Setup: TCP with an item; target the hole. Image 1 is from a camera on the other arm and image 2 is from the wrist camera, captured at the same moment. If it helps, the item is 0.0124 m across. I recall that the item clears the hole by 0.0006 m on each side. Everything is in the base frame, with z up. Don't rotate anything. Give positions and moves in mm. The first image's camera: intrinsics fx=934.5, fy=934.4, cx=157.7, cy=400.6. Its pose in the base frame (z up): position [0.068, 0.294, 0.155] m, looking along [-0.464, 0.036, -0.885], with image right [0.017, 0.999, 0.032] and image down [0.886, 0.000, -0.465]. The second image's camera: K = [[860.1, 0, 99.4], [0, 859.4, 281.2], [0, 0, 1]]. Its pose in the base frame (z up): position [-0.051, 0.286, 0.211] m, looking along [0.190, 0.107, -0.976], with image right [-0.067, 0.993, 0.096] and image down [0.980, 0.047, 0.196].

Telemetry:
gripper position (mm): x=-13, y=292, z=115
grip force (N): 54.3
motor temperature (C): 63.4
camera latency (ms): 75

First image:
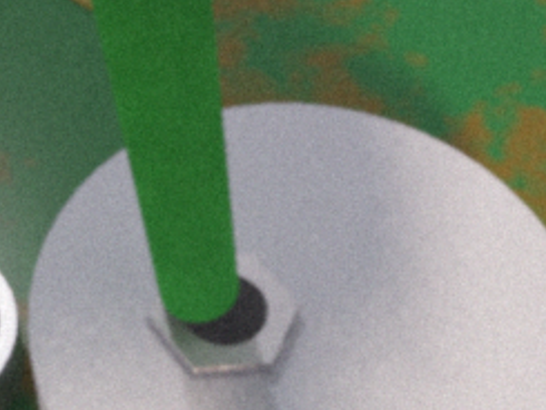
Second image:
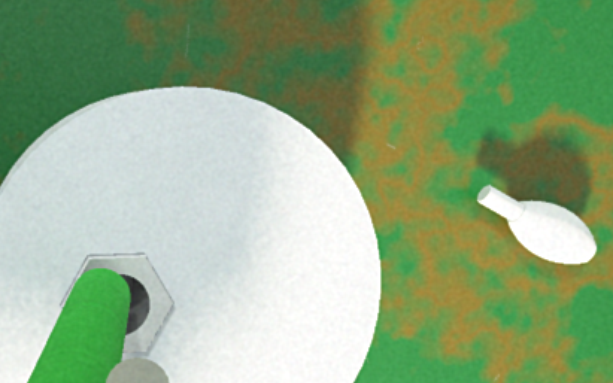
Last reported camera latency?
75 ms
